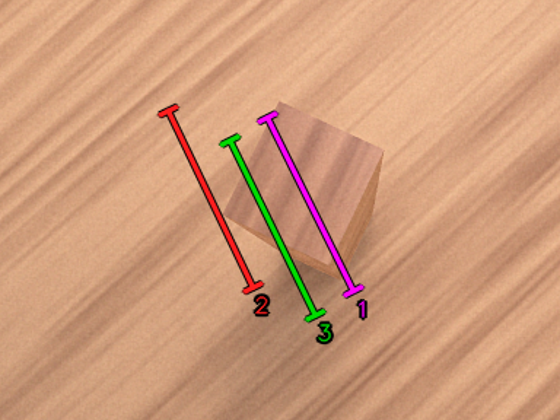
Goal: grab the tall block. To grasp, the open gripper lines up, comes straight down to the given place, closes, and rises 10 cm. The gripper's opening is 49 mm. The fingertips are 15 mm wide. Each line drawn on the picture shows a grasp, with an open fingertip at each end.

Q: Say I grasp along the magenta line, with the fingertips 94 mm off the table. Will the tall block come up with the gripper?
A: Yes
